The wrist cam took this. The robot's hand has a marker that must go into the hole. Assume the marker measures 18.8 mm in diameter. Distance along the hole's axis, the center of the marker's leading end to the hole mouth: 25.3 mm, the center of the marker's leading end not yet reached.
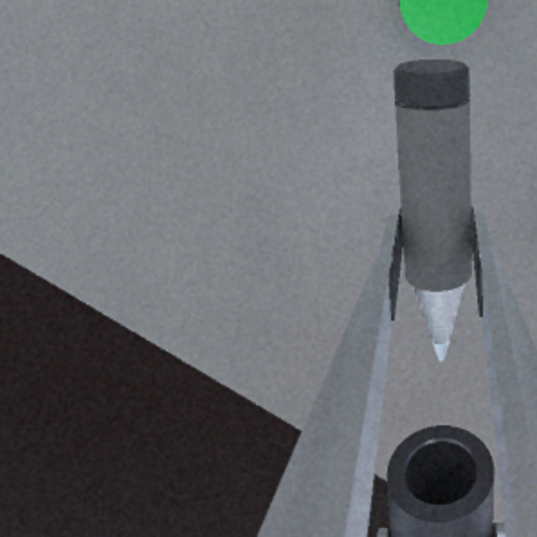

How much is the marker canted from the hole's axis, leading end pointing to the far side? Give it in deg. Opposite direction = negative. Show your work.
If it were straight, the marker would be seen about 47° from end-on
It's seen about 50° from end-on
Its tail end leans 50 - 47 = 3° to the far side, so its leading end points to the near side
Final answer: -3
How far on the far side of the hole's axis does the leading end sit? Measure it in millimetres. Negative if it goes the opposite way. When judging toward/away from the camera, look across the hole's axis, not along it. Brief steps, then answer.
Leading end at (441, 358), hole at (440, 469)
Gap along the axis ≈ 25.3 mm
Pushed straight in, it lands at (442, 421)
Its miss has a component of 47.8 px to the far side
Scale that way ≈ 2.86 px/mm
Offset = 47.8 / 2.86 = 16.7 mm
Final answer: 16.7
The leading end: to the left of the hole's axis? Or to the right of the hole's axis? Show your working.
Leading end at (441, 358), hole at (440, 469)
Gap along the axis ≈ 25.3 mm
Pushed straight in, it lands at (442, 421)
Its miss has a component of 3.2 px right
Scale that way ≈ 3.34 px/mm
Offset = 3.2 / 3.34 = 1.0 mm
Final answer: Right
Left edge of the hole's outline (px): (405, 471)
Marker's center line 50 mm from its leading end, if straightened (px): (438, 210)
